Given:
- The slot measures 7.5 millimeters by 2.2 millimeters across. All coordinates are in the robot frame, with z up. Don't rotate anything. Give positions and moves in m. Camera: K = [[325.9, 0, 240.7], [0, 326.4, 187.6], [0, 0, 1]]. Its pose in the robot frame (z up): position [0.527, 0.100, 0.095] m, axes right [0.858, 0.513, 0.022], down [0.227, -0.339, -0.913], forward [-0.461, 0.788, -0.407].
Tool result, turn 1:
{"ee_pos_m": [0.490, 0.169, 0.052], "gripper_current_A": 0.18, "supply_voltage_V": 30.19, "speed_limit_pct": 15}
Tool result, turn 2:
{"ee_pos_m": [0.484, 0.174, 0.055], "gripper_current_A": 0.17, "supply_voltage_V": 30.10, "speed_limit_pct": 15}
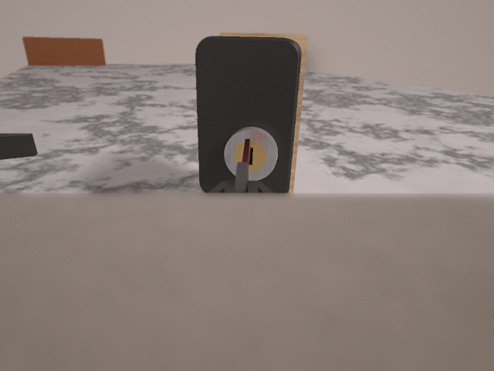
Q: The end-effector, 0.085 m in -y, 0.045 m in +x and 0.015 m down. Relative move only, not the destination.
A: [0.045, -0.085, -0.015]
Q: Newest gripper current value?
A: 0.17 A
